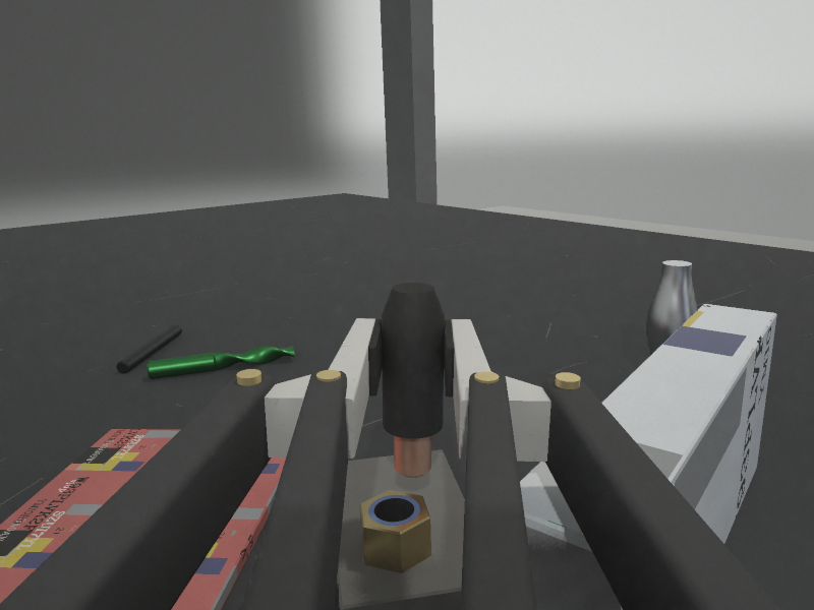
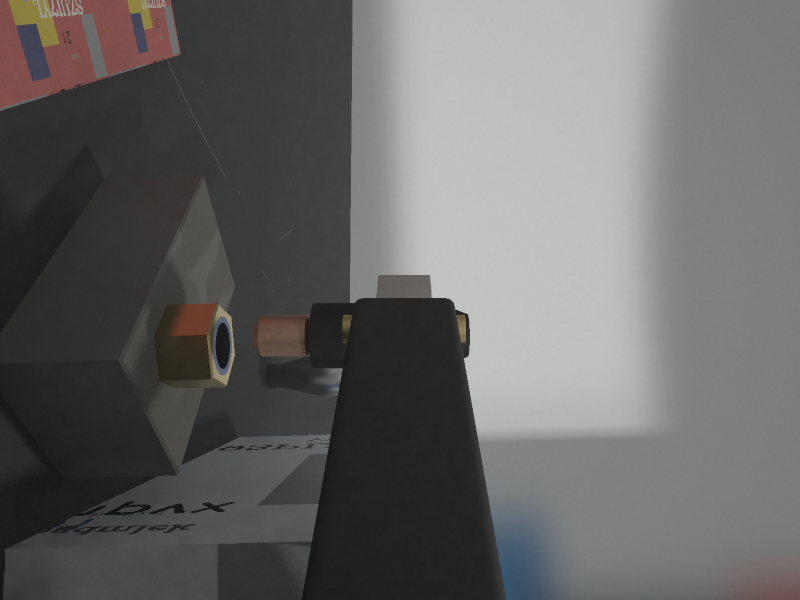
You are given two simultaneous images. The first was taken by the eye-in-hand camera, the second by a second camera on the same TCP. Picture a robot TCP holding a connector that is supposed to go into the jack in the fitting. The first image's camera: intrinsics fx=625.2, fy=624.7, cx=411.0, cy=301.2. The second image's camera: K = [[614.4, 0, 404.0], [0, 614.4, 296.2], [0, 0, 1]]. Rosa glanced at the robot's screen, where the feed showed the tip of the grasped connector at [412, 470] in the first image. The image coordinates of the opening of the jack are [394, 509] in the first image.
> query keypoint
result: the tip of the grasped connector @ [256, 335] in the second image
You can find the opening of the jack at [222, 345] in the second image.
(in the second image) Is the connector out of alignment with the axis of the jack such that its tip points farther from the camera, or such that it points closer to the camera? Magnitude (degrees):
closer, 1 degree

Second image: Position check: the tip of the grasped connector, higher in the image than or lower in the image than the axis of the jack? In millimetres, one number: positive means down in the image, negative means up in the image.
-2

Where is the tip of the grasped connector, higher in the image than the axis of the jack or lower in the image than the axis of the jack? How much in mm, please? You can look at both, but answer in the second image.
higher, 2 mm

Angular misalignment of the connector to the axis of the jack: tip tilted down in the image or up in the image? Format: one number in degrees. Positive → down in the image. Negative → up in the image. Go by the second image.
-2

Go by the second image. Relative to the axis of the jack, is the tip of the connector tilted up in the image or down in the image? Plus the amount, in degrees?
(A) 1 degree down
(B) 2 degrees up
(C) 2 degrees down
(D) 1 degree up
B

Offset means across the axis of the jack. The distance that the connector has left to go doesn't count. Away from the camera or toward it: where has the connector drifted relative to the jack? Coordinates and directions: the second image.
Away from it
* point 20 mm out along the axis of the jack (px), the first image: [390, 439]
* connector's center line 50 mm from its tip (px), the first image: [413, 293]
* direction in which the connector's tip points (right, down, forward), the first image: [0.00, 0.96, 0.28]
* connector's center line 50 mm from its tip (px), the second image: [461, 335]
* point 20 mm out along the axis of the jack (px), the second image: [311, 343]
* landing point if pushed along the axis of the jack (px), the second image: [237, 336]
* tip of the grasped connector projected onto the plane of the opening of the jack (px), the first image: [413, 486]

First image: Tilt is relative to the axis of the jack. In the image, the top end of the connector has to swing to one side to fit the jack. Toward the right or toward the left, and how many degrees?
Toward the left, 2°

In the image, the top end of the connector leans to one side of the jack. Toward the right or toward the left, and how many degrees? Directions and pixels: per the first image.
Toward the right, 2°
